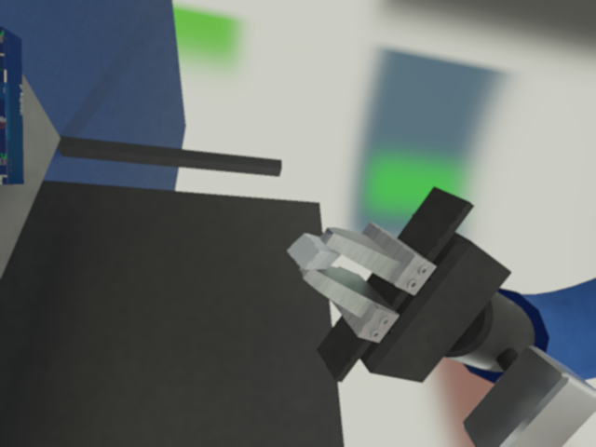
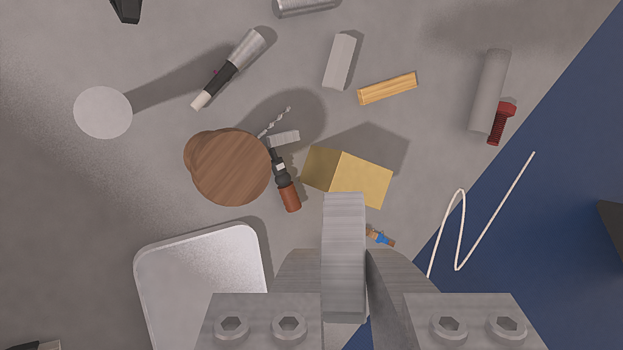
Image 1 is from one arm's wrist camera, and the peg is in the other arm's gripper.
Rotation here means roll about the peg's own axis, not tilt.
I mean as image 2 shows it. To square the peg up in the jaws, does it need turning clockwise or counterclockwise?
clockwise
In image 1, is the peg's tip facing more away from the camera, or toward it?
toward
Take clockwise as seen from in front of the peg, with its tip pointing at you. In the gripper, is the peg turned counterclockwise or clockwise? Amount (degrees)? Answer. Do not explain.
10 deg clockwise
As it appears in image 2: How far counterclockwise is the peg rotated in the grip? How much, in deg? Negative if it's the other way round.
+10
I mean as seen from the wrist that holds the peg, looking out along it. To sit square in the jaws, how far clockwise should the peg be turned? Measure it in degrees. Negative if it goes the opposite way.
+10
